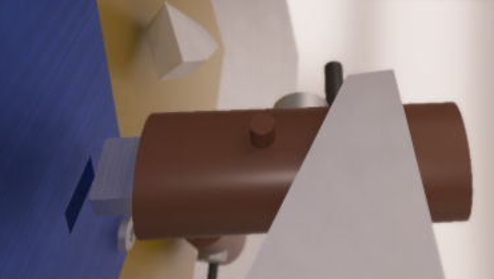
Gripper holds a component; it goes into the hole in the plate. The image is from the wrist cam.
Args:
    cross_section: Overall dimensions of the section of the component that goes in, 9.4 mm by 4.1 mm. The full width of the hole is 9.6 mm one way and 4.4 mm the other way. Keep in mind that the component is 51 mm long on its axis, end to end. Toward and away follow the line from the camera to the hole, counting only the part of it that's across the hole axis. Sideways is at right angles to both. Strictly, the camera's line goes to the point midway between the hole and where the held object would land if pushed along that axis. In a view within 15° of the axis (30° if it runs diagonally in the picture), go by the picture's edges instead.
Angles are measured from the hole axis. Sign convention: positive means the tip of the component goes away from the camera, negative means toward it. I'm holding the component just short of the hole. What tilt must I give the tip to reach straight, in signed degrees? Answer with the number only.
2
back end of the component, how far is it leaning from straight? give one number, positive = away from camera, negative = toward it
+2°
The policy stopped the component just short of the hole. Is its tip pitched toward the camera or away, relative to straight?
Its tip is pitched toward the camera.
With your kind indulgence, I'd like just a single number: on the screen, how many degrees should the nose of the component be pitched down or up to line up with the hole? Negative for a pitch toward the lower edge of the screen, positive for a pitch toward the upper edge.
+3°
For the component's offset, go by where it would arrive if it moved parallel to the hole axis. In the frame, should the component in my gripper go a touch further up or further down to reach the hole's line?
down
